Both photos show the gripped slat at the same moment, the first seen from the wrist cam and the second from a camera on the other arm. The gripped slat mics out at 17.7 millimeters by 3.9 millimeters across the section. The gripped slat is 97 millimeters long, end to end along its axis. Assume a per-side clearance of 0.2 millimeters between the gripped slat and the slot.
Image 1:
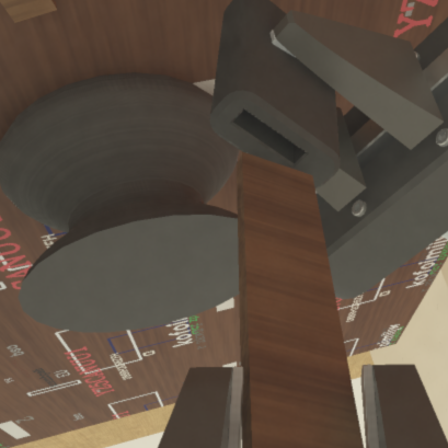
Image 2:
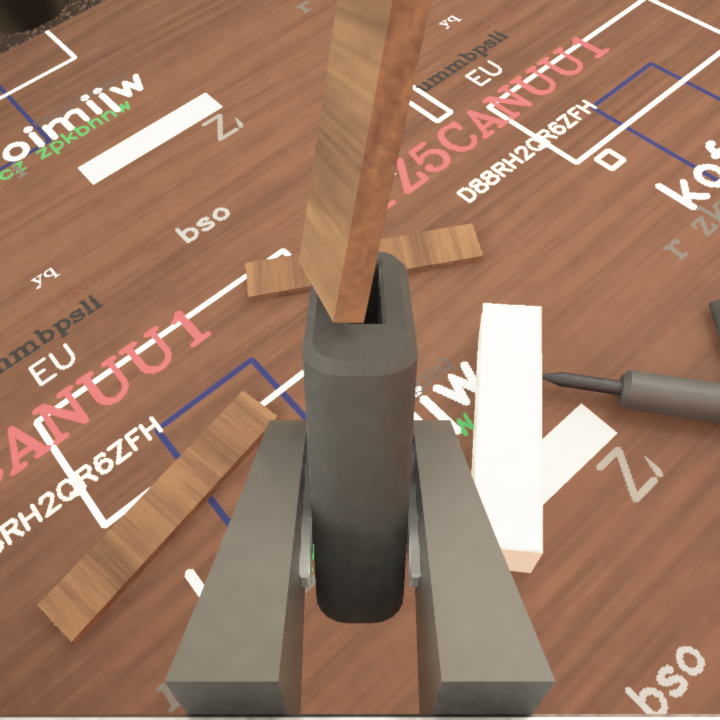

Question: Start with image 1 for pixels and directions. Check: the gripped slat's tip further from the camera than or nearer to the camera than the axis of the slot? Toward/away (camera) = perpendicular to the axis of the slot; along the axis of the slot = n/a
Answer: further
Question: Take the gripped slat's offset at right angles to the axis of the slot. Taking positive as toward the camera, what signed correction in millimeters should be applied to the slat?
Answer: +7.1 mm
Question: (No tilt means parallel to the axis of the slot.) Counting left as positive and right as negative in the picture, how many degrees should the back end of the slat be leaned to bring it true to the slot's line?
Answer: 4°
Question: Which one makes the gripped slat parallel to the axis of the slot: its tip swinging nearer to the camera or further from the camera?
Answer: nearer
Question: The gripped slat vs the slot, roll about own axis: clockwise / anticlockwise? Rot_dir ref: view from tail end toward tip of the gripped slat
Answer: anticlockwise
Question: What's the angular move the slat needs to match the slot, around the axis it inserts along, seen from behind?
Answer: 18 degrees clockwise
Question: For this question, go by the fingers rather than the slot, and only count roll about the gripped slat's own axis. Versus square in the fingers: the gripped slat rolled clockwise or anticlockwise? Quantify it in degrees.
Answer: 23° clockwise
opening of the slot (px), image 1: [270, 138]
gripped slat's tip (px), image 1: [274, 170]
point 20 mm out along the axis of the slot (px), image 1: [268, 195]
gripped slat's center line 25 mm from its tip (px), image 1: [280, 227]
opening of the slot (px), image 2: [365, 288]
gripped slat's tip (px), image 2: [328, 291]
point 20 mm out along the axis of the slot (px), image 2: [365, 144]
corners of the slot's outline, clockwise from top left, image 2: [350, 260], [379, 260], [382, 322], [348, 322]
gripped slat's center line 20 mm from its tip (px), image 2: [355, 136]
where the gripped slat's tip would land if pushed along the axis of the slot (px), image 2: [329, 307]
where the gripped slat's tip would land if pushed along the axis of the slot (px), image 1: [275, 163]
